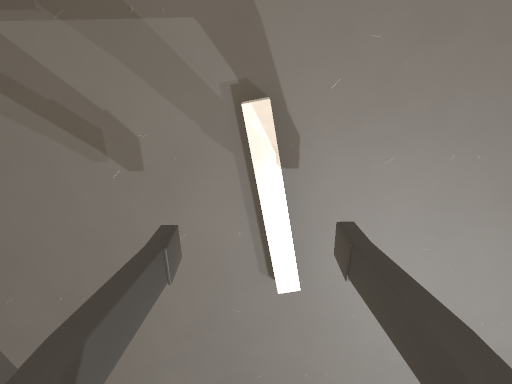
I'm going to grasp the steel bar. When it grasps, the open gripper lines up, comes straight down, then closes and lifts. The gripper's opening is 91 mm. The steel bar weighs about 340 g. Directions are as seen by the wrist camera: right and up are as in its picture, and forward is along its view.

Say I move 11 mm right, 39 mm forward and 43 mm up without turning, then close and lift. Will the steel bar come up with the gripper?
Yes.
